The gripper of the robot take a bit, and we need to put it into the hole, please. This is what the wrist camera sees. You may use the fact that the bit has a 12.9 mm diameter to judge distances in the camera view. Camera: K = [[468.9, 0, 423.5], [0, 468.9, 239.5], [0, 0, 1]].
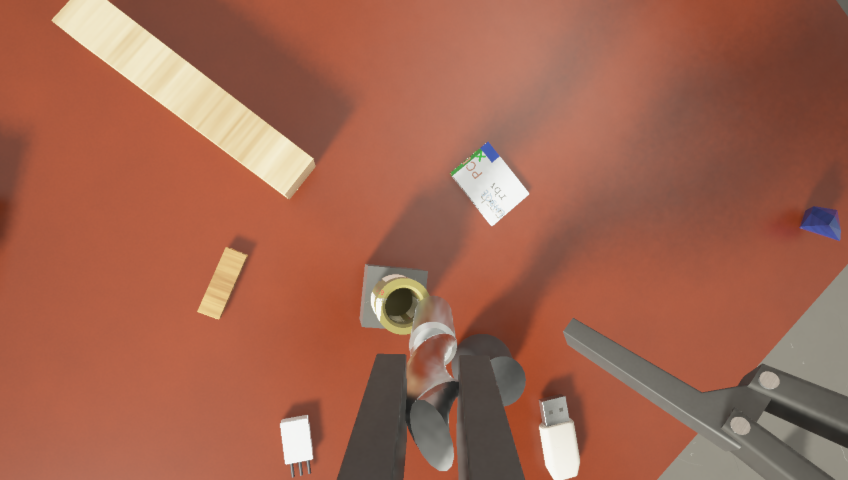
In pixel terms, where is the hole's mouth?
[403, 306]

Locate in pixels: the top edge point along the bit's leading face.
[433, 298]

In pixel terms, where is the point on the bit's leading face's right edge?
[447, 313]

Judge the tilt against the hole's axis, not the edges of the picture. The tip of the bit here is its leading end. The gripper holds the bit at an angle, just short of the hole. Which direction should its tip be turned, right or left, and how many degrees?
Left, 11 degrees

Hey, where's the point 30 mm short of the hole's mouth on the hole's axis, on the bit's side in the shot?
[417, 318]

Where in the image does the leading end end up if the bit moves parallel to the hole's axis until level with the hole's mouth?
[431, 312]

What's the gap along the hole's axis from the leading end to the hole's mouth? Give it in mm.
Hard to tell from nearly end-on: roughly 0 to 17 mm. A look from the side would settle it.

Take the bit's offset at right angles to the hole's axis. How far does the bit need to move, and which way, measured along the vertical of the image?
2 mm toward the top

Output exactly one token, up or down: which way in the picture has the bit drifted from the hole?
down

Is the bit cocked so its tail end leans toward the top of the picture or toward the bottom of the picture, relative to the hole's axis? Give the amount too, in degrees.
down, 5°

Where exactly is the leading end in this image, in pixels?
[433, 313]

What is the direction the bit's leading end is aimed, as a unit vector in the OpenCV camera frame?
[0.02, -0.07, 1.00]
